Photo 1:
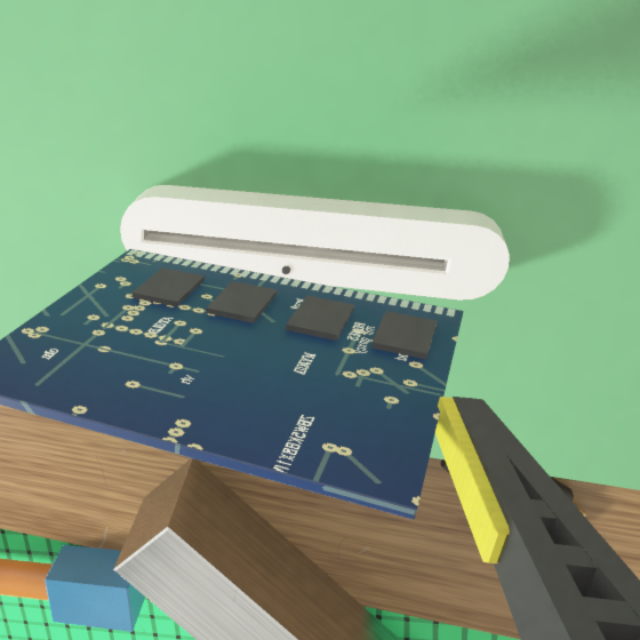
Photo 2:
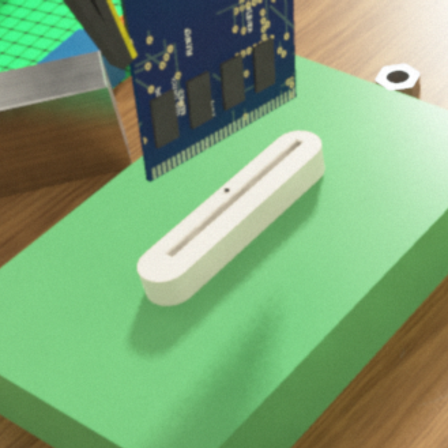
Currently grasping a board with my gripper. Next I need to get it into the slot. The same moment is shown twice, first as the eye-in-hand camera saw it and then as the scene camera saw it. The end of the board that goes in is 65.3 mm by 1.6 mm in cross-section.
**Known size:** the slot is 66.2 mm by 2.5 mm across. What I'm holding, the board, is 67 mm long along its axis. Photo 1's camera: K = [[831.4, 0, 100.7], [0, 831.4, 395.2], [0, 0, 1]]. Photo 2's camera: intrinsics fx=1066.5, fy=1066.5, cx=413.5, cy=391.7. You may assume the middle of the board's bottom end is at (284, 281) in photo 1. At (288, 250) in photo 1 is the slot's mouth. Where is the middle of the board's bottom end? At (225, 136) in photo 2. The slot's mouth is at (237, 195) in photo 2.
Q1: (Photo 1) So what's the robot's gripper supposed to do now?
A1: Tilt the board's tail end 9 degrees to the right, pivoting on its leading end. Shift the board 1.0 mm to the left and 2.7 mm away from the viewer. Then slide it straight in.
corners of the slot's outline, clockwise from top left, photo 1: (145, 230), (446, 260), (444, 271), (144, 240)
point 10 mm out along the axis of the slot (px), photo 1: (283, 265)
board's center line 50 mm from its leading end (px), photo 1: (198, 387)
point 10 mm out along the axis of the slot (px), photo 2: (231, 171)
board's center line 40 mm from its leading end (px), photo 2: (215, 11)
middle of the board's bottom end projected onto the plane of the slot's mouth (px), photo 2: (240, 200)
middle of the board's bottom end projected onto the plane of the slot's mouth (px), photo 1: (296, 240)
